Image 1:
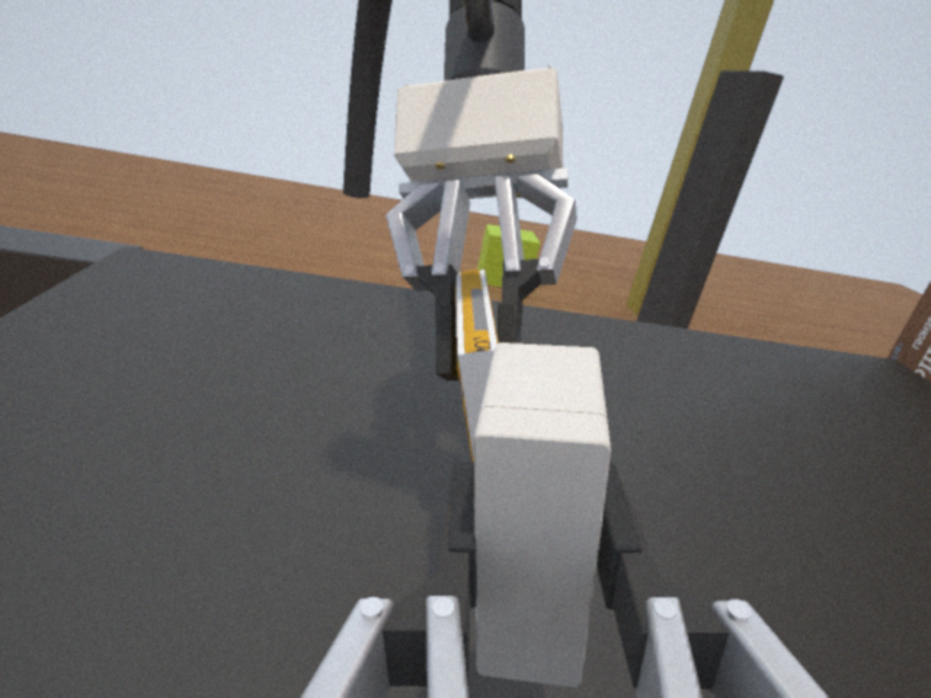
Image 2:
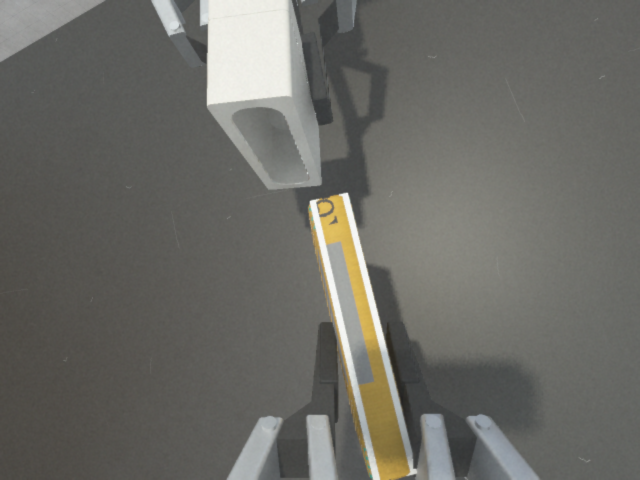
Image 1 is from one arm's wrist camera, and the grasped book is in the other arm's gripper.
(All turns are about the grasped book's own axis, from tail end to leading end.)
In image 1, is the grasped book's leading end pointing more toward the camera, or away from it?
toward

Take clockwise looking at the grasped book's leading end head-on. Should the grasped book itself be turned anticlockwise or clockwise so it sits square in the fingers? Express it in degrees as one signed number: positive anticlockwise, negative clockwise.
-0.4
